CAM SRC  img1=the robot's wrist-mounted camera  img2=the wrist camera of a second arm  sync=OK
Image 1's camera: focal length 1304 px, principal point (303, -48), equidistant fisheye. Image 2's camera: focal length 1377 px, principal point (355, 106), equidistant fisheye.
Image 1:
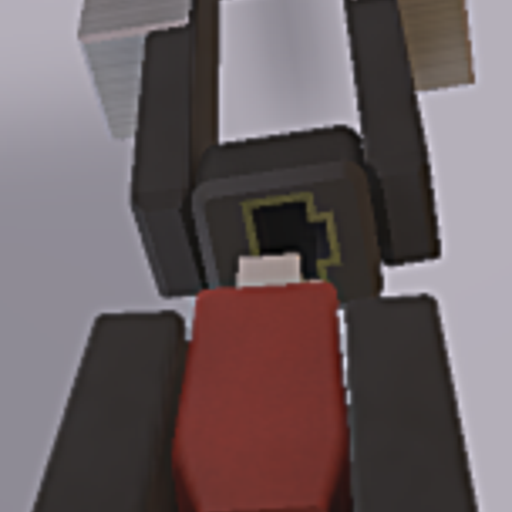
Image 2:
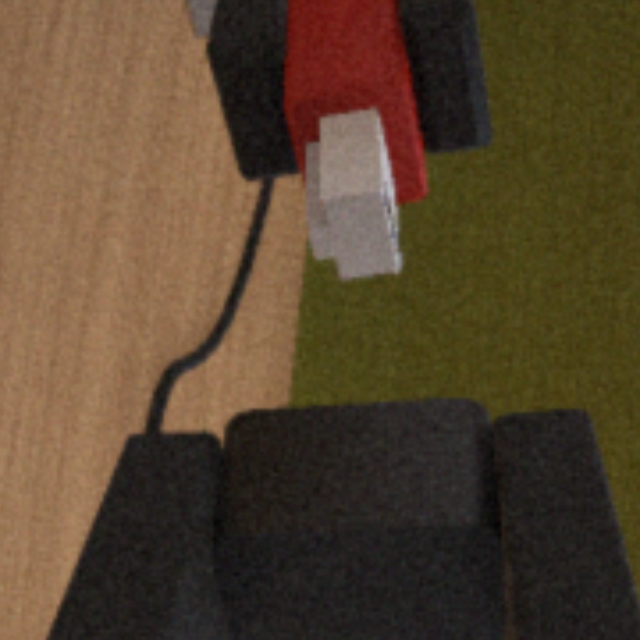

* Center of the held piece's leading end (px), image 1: (273, 302)
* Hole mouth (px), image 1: (285, 245)
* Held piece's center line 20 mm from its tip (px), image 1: (272, 384)
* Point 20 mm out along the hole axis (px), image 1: (282, 313)
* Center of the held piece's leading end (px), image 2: (361, 236)
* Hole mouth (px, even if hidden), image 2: (366, 466)
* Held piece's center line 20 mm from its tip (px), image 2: (356, 126)
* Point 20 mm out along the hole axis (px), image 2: (366, 325)
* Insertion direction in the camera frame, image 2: [-0.01, 0.53, -0.85]
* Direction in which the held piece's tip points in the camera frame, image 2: [0.02, 0.57, -0.82]
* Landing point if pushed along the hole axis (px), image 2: (359, 424)
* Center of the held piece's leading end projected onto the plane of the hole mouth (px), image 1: (279, 207)

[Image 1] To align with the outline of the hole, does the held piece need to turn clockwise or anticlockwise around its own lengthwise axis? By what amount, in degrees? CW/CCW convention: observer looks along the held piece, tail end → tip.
5.0° anticlockwise

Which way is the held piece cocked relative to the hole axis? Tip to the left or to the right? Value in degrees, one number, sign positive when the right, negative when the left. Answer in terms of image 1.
-1.0

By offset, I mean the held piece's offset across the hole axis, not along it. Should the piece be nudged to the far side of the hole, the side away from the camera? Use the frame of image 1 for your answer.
Yes

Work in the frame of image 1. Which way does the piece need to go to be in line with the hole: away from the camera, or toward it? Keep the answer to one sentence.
It needs to go away from the camera.

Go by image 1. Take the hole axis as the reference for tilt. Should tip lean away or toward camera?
toward
